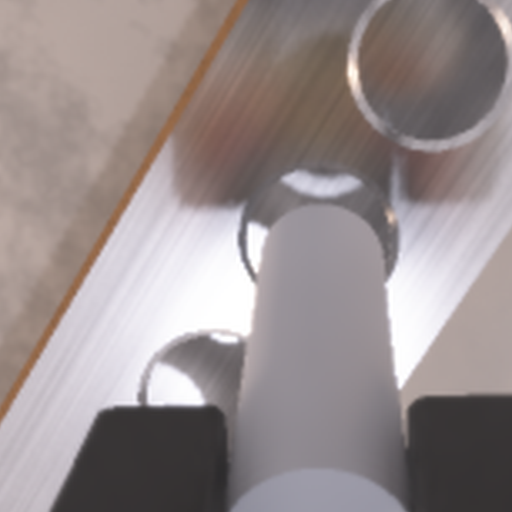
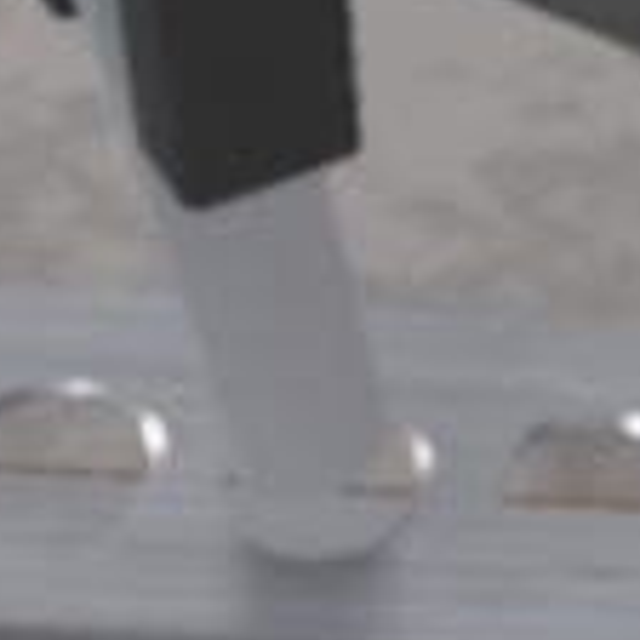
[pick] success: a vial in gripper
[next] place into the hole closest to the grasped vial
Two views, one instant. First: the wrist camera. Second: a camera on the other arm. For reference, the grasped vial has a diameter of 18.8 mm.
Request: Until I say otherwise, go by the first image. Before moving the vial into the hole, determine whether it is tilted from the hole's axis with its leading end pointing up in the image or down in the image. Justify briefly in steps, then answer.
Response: Leading end at (321, 261)
50 mm back along its center line: (319, 419)
If it were straight, that would be at (321, 369)
The difference has a component of 51.2 px down in the image
At about 8.22 px/mm, that's 51.2 / 8.22 = 6.2 mm
Its back end leans asin(6.2 / 50) = 7° that way, so its leading end points up in the image
=> up
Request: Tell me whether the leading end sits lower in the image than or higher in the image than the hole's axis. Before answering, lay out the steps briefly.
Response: Leading end at (321, 261), hole at (319, 241)
Gap along the axis ≈ 6.8 mm
Pushed straight in, it lands at (321, 250)
Its miss has a component of 9.4 px down in the image
Scale that way ≈ 6.25 px/mm
Offset = 9.4 / 6.25 = 1.5 mm
=> lower
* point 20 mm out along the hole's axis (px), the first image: (318, 273)
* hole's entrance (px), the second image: (323, 475)
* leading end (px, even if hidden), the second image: (308, 442)
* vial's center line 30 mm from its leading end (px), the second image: (256, 262)
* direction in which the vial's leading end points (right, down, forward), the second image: [0.12, 0.69, 0.72]
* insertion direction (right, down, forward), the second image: [0.01, 0.73, 0.68]
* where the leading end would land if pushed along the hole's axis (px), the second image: (312, 481)
